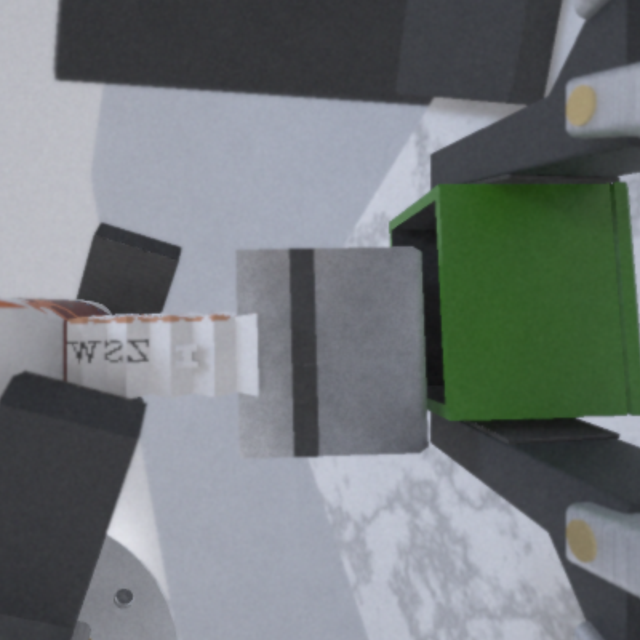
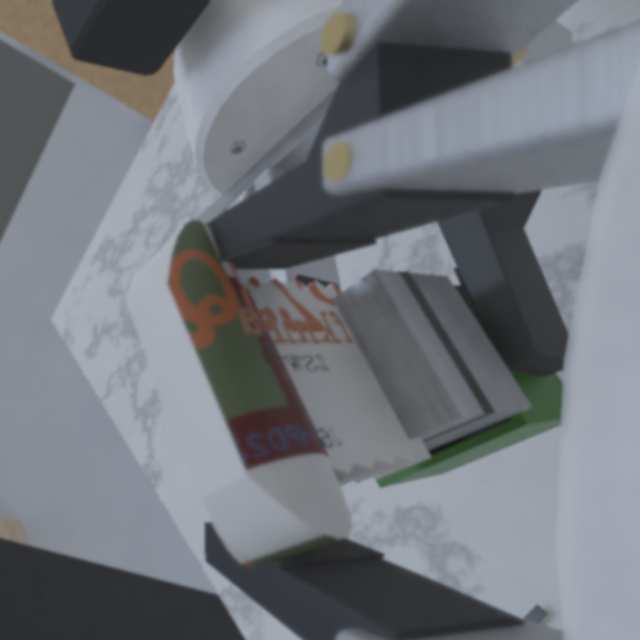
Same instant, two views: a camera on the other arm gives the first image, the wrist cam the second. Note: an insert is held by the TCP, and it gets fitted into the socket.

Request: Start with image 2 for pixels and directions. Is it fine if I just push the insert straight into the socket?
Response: Not yet. Move the insert 3.3 mm down in the image and 5.8 mm away from the camera. Then push it straight in.
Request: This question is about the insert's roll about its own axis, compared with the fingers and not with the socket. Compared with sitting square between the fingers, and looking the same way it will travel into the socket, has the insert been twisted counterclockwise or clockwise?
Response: counterclockwise
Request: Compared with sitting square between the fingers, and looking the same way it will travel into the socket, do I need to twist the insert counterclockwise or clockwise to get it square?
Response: clockwise
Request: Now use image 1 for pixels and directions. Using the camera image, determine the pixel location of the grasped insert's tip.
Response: (401, 342)
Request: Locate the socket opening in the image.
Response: (414, 304)
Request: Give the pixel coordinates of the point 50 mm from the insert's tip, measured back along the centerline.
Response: (115, 349)
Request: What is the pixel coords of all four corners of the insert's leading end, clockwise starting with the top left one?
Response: (381, 264), (421, 251), (428, 446), (386, 414)
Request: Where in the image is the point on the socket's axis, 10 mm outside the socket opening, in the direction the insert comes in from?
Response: (358, 305)
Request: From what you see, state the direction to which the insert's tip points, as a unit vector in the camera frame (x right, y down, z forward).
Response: [1.00, -0.02, 0.03]
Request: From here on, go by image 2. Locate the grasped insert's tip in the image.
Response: (422, 374)
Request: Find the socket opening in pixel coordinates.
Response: (404, 389)
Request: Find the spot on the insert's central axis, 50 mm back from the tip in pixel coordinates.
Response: (275, 382)
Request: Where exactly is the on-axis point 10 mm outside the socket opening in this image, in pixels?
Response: (380, 391)
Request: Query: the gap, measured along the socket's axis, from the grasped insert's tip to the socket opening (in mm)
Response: 2.7 mm
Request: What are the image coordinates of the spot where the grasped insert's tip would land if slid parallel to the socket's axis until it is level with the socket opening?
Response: (428, 373)
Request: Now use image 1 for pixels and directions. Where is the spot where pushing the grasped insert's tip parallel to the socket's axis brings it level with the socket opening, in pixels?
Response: (416, 342)
